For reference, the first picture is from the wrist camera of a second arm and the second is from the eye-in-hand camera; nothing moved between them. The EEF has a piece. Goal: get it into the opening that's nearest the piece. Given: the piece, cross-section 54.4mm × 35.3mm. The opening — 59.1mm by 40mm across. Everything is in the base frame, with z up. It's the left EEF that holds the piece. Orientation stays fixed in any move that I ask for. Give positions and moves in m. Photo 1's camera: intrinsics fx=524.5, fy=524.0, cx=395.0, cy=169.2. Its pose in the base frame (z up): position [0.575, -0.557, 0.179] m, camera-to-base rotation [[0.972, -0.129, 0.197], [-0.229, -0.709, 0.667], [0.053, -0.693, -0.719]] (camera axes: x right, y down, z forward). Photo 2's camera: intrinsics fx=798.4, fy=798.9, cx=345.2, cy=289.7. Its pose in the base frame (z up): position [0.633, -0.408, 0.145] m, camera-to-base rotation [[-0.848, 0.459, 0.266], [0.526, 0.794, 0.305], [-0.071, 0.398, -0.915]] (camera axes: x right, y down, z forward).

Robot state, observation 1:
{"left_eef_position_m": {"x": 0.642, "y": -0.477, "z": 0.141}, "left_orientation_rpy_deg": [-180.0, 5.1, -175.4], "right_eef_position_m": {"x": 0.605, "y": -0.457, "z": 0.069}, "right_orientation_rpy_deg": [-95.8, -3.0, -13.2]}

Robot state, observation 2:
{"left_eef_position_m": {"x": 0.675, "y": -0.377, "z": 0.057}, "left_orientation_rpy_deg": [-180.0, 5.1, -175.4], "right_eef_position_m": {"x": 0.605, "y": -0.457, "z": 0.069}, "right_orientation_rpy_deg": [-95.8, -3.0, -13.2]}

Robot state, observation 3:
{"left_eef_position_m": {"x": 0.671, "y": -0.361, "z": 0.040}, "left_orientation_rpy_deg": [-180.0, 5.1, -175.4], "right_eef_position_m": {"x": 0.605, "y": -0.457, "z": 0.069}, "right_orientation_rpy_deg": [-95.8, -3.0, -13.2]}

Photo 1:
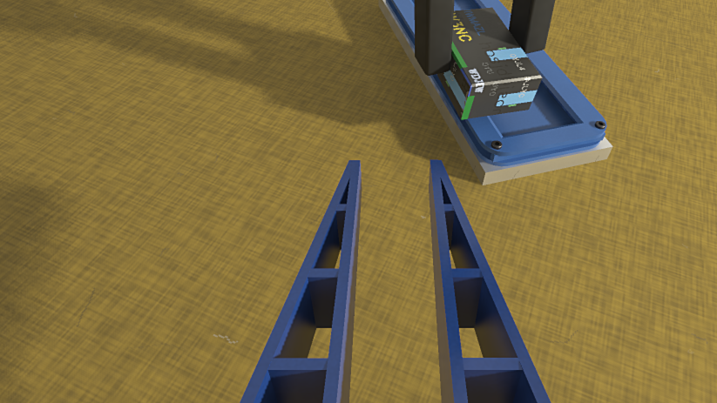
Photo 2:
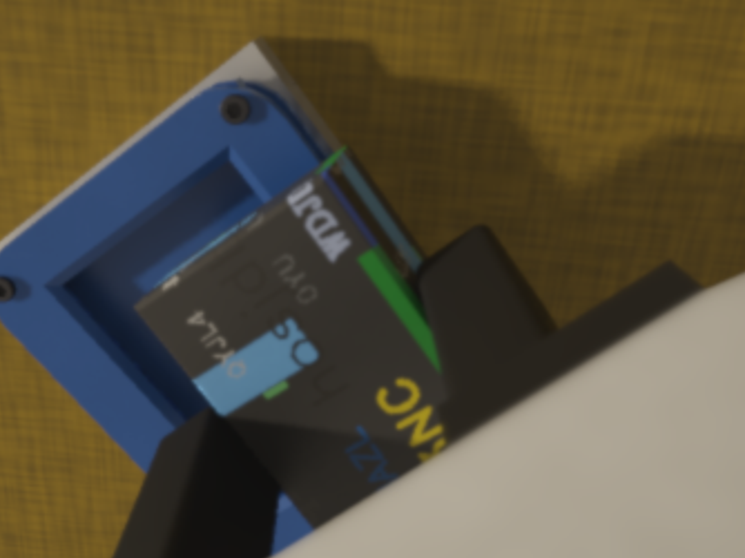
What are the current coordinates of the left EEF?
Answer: {"x": 0.671, "y": -0.361, "z": 0.040}
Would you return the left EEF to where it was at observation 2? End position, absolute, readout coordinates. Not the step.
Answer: {"x": 0.675, "y": -0.377, "z": 0.057}
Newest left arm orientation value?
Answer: [-180.0, 5.1, -175.4]
